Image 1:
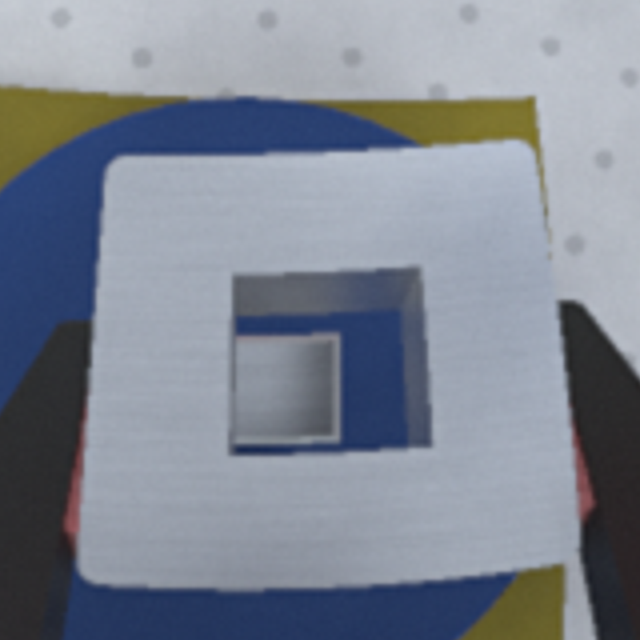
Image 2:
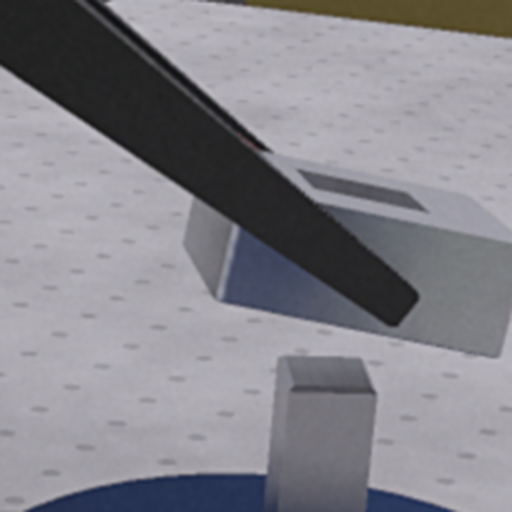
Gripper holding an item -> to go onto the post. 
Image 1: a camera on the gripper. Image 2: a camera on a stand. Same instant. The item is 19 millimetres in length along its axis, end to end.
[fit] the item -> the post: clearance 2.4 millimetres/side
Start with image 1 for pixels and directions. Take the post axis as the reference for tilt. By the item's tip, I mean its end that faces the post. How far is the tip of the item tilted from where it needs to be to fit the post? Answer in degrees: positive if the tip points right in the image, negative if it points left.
+8°
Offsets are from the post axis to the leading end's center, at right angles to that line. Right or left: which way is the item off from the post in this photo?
It's off to the right.
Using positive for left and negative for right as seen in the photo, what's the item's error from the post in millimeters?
-2 mm
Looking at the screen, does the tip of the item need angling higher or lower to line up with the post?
Higher
